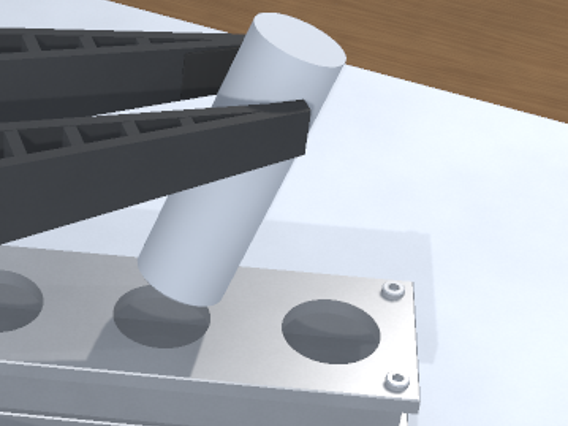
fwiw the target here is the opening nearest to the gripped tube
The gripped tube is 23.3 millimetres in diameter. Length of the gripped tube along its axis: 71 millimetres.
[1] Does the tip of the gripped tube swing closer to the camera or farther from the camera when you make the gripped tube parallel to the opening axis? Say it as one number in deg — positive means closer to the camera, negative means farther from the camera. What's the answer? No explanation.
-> -9
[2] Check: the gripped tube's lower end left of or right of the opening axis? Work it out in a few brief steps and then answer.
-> Tip at (178, 280), opening at (161, 315)
Gap along the axis ≈ 10.8 mm
Pushed straight in, it lands at (175, 313)
Its miss has a component of 13.8 px right
Scale that way ≈ 3.96 px/mm
Offset = 13.8 / 3.96 = 3.5 mm
Answer: right
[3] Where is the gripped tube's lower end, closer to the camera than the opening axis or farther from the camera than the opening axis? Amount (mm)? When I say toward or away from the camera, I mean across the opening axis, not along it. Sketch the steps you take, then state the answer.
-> Tip at (178, 280), opening at (161, 315)
Gap along the axis ≈ 10.8 mm
Pushed straight in, it lands at (175, 313)
Its miss has a component of 3.9 px farther from the camera
Scale that way ≈ 2.57 px/mm
Offset = 3.9 / 2.57 = 1.5 mm
Answer: 1.5 mm farther
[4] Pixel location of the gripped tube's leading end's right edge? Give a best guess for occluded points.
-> (217, 295)
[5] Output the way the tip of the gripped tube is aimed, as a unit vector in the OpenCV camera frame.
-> [-0.35, 0.79, 0.51]
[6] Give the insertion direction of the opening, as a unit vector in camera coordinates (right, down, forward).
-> [-0.02, 0.77, 0.64]
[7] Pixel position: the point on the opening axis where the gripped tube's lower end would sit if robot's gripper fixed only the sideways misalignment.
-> (164, 282)
